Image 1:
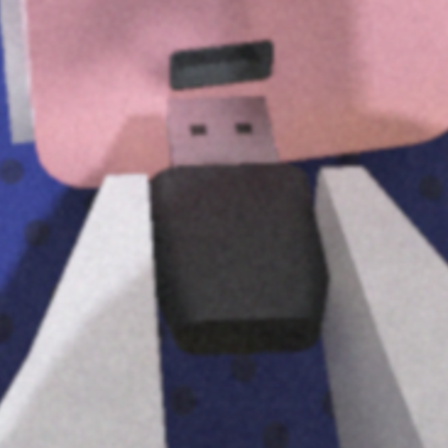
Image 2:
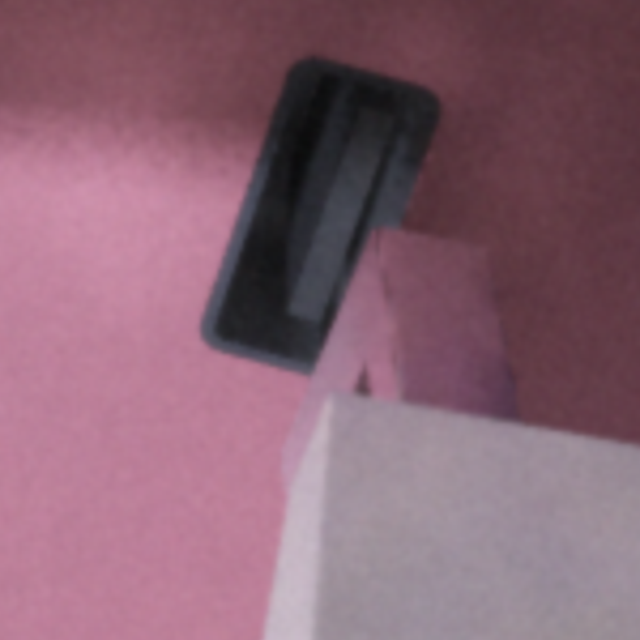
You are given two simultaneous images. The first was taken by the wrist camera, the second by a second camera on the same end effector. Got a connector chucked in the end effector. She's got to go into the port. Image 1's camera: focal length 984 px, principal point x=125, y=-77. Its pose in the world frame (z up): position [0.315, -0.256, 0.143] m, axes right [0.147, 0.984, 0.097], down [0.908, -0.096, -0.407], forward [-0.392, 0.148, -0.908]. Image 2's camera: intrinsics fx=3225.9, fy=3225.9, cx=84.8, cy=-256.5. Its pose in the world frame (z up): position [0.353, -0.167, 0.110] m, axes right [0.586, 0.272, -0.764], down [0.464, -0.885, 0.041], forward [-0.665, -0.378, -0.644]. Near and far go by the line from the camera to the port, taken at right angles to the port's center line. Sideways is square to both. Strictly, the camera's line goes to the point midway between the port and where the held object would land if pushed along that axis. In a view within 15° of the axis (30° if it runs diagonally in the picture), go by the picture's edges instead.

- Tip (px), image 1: x=215, y=109
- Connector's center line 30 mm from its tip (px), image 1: x=246, y=326
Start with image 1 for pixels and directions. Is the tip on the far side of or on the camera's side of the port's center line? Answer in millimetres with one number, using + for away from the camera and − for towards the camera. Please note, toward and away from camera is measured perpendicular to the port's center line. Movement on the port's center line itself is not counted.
2.2
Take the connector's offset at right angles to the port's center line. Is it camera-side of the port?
No.
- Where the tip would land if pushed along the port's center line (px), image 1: x=206, y=87
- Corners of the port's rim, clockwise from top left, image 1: x=173, y=54, x=270, y=42, x=268, y=76, x=173, y=87
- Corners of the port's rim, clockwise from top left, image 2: x=304, y=66, x=430, y=101, x=331, y=369, x=210, y=336
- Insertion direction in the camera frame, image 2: [0.06, -0.38, 0.92]
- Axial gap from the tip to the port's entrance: 4.7 mm
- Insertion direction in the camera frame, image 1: [-0.17, -0.42, 0.89]
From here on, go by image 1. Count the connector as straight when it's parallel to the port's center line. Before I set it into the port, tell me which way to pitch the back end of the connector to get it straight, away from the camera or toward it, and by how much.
Toward the camera by 4°
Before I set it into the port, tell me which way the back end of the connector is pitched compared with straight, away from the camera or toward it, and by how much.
Away from the camera by 4°
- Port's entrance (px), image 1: x=221, y=65
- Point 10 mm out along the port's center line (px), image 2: x=320, y=365
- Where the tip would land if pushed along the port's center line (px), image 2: x=379, y=283
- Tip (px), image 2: x=382, y=350
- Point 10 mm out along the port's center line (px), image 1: x=244, y=112
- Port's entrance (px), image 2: x=318, y=220
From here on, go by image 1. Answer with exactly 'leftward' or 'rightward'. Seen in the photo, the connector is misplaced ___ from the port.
leftward
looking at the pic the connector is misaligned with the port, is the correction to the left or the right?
to the right
